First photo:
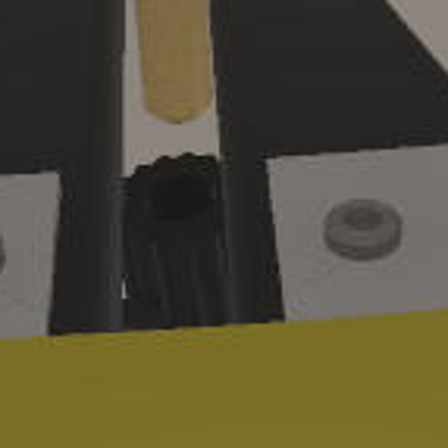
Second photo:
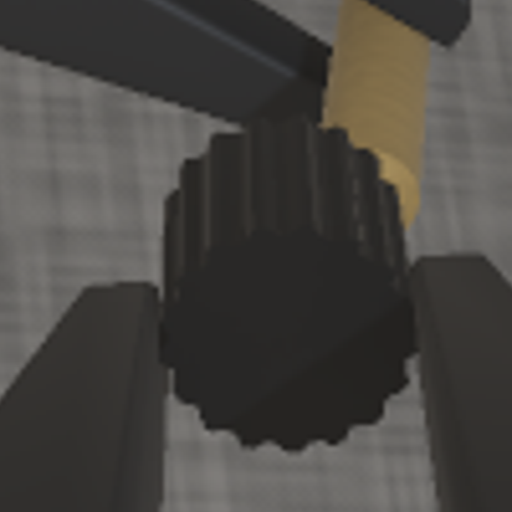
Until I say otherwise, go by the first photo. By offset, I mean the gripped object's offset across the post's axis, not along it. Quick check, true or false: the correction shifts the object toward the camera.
False
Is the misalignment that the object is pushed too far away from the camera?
No
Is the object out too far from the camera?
No
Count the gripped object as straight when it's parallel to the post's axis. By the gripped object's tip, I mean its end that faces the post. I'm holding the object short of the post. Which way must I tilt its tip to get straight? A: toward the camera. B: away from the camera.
B
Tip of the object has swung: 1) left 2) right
1
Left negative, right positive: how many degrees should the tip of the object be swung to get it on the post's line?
4°
